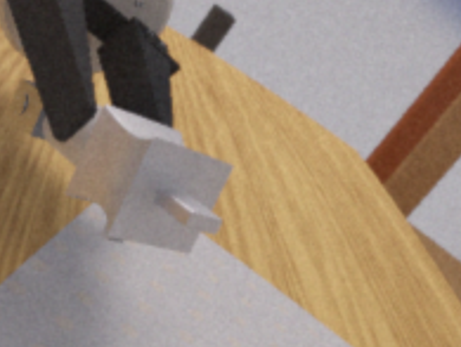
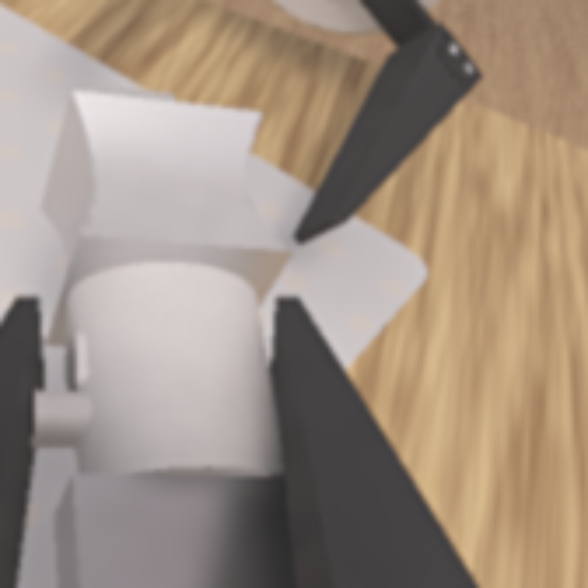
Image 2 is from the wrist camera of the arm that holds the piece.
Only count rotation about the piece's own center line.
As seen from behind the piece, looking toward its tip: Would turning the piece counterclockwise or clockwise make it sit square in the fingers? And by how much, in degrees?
15° counterclockwise
